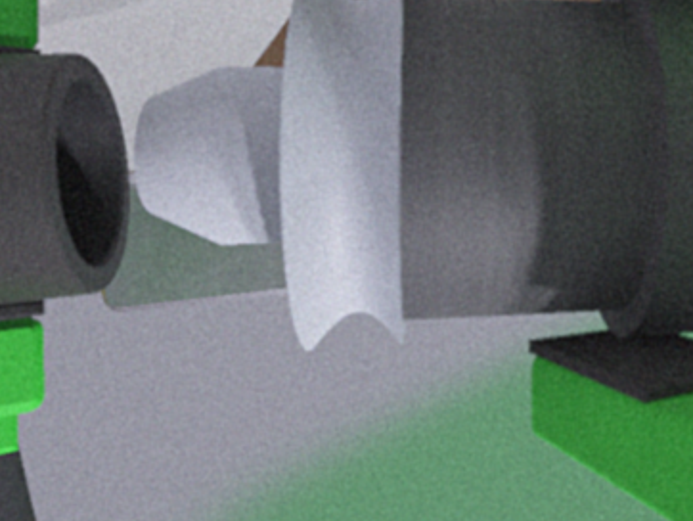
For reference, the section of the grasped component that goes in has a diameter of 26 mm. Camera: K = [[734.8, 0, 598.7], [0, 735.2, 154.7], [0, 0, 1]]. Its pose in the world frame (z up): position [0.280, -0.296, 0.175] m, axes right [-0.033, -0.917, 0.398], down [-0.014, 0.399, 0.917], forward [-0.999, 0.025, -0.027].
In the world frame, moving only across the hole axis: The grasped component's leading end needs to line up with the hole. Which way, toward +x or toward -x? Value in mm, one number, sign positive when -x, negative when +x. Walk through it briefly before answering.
Move toward the bottom of the picture ≈ 2.1 mm, along [-0.05, 0.34, 0.94]
Move away from the viewer ≈ 3.1 mm, along [-0.94, 0.30, -0.16]
x: 2.1 × -0.05 + 3.1 × -0.94 = -3.0 mm
Final answer: 3.0
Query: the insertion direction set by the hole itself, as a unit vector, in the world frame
[0.34, 0.89, -0.30]
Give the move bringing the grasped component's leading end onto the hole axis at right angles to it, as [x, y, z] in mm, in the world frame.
[-3.0, 1.6, 1.5]
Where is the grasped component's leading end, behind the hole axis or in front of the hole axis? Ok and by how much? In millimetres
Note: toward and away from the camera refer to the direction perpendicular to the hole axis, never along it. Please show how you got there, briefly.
Leading end at [156, 154], hole at [94, 173]
Gap along the axis ≈ 8.8 mm
Pushed straight in, it lands at [85, 159]
Its miss has a component of 7.6 px toward the viewer
Scale that way ≈ 2.47 px/mm
Offset = 7.6 / 2.47 = 3.1 mm
Final answer: in front, 3.1 mm
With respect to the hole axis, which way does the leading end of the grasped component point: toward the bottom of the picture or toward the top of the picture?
up
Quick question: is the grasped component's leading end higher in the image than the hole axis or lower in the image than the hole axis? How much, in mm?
higher, 2.1 mm
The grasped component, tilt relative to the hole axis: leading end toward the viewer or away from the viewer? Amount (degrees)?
away, 5 degrees
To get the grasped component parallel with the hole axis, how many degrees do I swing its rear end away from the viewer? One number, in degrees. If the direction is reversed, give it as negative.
5
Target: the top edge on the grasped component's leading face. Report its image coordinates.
[156, 95]
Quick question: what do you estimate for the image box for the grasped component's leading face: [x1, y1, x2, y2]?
[133, 95, 176, 213]
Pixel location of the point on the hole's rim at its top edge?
[86, 81]
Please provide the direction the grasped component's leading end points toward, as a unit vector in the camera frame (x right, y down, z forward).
[-0.97, 0.00, -0.23]
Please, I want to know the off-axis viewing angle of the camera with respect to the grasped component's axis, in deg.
72 degrees
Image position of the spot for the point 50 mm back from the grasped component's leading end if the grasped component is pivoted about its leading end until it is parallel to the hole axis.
[501, 133]
